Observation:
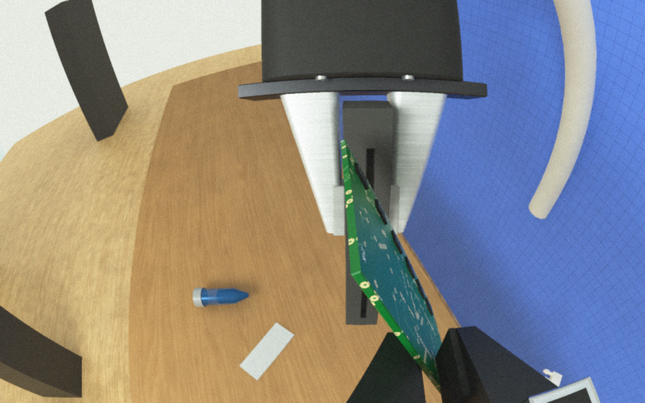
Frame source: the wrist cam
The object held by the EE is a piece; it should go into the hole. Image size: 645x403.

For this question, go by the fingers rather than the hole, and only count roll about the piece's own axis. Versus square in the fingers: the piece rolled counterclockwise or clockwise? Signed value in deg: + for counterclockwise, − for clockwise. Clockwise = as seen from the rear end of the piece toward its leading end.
26.5
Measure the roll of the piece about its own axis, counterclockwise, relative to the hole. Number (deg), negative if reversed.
26.5
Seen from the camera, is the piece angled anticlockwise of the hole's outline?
Yes
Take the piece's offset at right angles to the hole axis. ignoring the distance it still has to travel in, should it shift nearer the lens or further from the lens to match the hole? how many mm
further from the lens, 11.1 mm
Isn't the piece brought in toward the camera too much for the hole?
Yes
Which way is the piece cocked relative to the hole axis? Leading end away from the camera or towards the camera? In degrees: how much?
towards, 1.5°
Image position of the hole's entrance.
(367, 253)
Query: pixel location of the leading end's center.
(398, 243)
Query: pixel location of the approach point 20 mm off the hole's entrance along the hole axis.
(369, 286)
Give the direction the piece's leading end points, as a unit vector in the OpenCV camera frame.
[0.03, -0.52, 0.86]
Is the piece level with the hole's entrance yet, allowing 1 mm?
no
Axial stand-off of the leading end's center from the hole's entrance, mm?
9.7 mm
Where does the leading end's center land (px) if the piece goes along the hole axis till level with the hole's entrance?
(395, 229)
